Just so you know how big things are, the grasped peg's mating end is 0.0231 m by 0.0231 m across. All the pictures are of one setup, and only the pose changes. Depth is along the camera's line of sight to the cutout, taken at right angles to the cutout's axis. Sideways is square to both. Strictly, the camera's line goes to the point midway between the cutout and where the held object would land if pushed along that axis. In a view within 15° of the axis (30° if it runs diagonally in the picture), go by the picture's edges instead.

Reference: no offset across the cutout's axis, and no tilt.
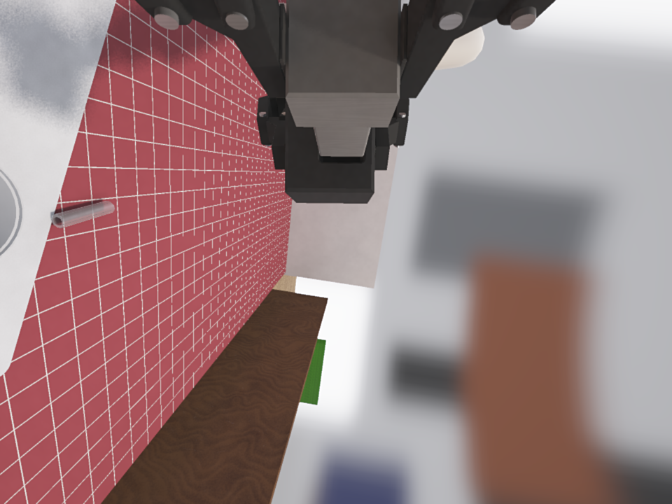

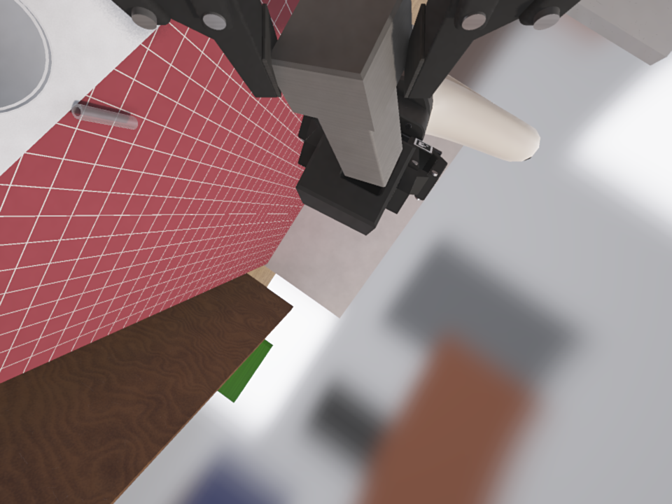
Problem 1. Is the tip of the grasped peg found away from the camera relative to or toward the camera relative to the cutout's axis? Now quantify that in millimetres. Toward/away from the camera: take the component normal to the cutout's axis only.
toward, 1.7 mm
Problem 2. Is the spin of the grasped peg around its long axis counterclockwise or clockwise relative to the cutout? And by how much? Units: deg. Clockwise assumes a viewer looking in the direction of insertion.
counterclockwise, 3°
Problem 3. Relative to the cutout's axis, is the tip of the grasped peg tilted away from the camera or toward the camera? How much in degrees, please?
toward, 6°
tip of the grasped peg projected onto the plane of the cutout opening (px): (370, 170)
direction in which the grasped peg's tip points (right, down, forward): [0.26, 0.26, 0.93]
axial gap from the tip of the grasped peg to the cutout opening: 12.2 mm

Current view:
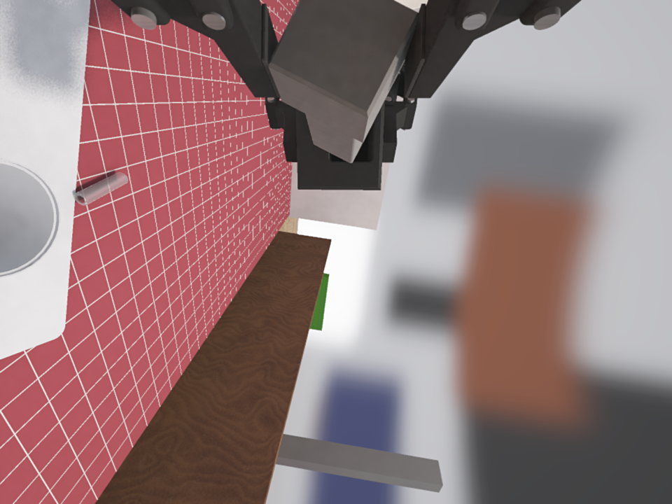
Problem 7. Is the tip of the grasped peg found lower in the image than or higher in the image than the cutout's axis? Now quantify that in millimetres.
higher, 0.4 mm
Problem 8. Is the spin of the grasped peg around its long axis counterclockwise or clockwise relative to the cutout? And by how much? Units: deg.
clockwise, 27°
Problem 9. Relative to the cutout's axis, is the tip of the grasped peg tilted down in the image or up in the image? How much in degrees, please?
down, 13°
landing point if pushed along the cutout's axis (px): (342, 138)
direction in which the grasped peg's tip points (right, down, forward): [0.02, -0.02, 1.00]
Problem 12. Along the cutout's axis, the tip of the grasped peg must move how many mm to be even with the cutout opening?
Can't tell exactly when looking along the axis: probably 0 to 18 mm. A look from the side would help.

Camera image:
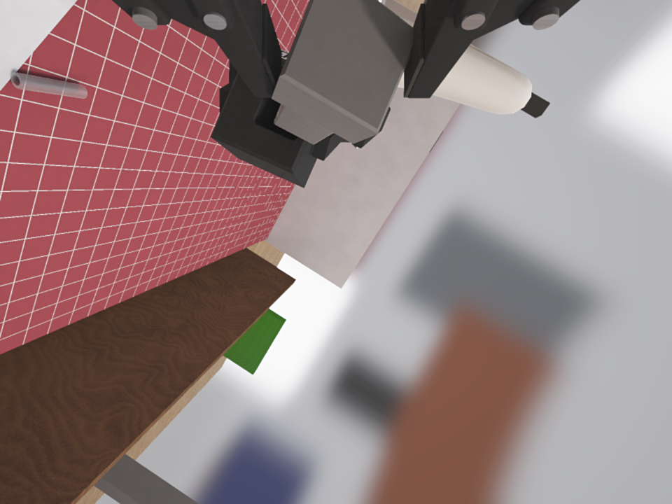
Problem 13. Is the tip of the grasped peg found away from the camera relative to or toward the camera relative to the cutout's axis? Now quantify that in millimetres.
toward, 8.4 mm
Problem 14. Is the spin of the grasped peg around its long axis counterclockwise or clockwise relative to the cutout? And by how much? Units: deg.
counterclockwise, 1°
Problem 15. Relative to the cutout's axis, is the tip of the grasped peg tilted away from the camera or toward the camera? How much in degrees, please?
away, 16°
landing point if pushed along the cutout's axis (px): (304, 118)
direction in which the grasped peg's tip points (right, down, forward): [-0.30, -0.19, 0.93]
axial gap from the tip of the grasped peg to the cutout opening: 6.2 mm

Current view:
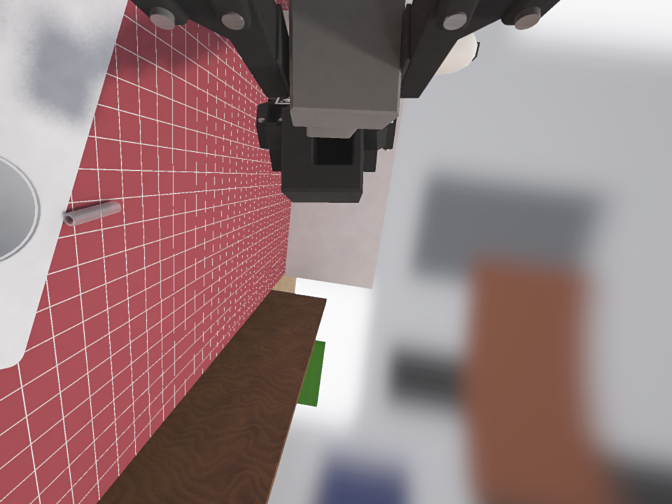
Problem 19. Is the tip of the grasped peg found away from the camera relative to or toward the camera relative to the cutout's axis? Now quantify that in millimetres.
away, 7.0 mm
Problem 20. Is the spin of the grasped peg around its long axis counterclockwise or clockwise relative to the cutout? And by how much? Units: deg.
0°
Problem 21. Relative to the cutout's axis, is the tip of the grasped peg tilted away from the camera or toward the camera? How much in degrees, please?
away, 11°
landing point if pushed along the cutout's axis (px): (330, 132)
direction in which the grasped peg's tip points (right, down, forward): [-0.09, -0.20, 0.97]
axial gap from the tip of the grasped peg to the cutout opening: 24.3 mm

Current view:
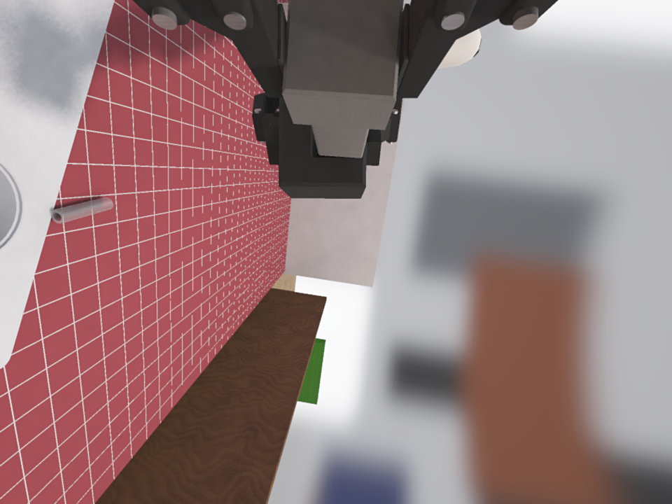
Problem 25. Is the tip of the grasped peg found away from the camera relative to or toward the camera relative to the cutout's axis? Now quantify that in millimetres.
toward, 4.3 mm
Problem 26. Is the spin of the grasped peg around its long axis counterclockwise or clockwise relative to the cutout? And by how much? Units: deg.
clockwise, 4°
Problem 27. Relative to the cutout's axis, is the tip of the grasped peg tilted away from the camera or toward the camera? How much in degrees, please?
0°
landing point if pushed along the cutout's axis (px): (341, 142)
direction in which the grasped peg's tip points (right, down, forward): [0.01, -0.02, 1.00]
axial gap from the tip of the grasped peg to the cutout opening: 11.1 mm

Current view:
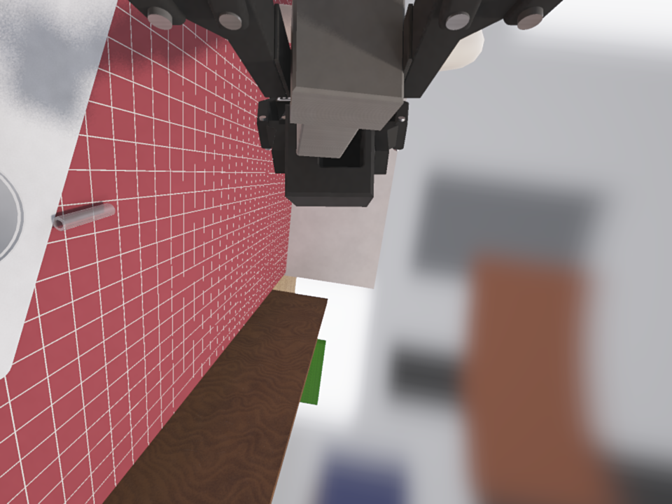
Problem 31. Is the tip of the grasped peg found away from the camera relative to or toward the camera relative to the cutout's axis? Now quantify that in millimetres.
away, 2.8 mm
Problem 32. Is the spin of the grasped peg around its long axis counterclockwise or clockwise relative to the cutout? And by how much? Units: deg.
0°
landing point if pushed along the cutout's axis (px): (320, 141)
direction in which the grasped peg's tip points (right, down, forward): [-0.18, -0.01, 0.98]
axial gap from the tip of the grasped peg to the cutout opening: 8.9 mm

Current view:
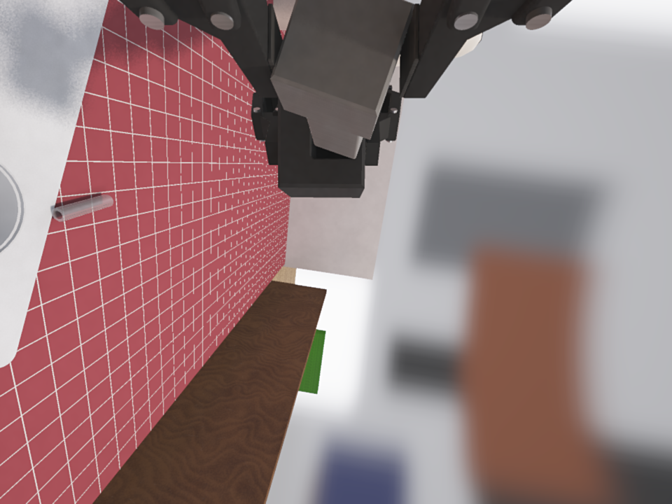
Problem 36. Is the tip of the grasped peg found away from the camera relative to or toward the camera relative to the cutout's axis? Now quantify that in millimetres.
toward, 1.8 mm
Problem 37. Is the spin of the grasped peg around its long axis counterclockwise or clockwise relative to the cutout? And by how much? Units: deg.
clockwise, 19°
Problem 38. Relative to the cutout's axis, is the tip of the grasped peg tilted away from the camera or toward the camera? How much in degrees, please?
0°
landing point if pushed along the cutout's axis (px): (341, 138)
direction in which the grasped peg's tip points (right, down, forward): [0.02, -0.05, 1.00]
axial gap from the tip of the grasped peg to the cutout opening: 11.5 mm
